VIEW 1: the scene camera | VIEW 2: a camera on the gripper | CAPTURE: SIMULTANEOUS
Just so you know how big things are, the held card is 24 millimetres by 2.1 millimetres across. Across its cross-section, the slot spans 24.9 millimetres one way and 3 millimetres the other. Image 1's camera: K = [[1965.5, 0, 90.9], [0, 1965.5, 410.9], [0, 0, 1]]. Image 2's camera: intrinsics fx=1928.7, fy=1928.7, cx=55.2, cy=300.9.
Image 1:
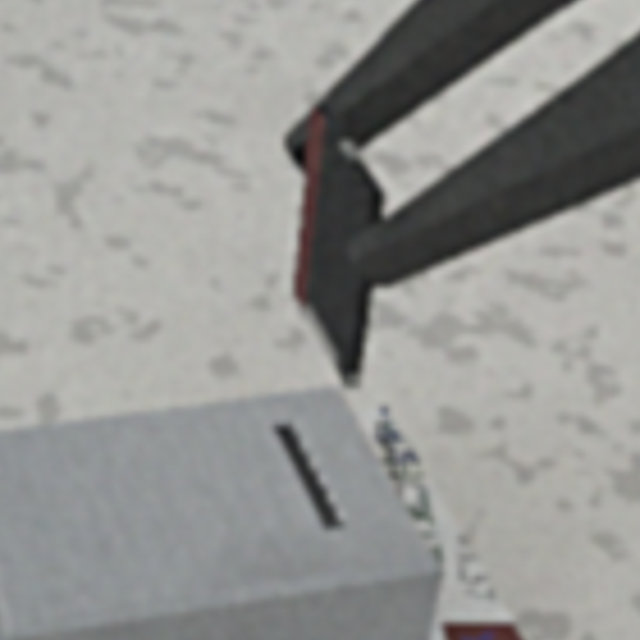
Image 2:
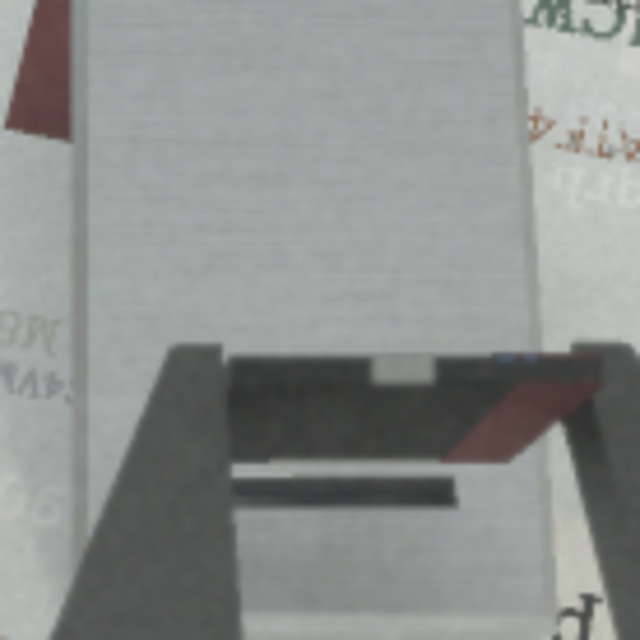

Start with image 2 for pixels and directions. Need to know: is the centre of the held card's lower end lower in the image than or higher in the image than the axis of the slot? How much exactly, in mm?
0 mm
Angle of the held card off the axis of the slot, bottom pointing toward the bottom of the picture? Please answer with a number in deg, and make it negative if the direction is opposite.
0.2
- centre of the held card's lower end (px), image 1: (324,340)
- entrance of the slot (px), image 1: (308,473)
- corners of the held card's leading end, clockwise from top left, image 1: (291,294), (304,292), (360,389), (346,391)
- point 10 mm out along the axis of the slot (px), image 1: (314,422)
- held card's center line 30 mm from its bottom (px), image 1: (346,159)
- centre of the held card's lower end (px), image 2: (357,451)
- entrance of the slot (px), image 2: (320,492)
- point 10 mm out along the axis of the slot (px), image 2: (332,476)
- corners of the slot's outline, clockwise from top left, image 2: (186,476), (455,475), (456,508), (186,508)
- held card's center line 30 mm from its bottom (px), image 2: (411,375)
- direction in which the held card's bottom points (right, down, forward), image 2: [0.03, 0.24, 0.97]
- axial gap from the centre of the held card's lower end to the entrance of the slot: 25 mm
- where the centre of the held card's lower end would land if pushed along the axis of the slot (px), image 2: (325,494)
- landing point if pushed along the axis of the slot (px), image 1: (308,472)
